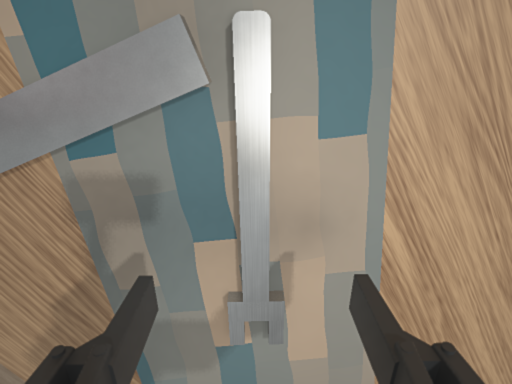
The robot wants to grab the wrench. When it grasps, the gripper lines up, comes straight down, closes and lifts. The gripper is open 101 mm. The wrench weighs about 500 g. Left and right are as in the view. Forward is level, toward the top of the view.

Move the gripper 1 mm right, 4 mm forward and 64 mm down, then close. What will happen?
It's held firmly, and lifts cleanly.
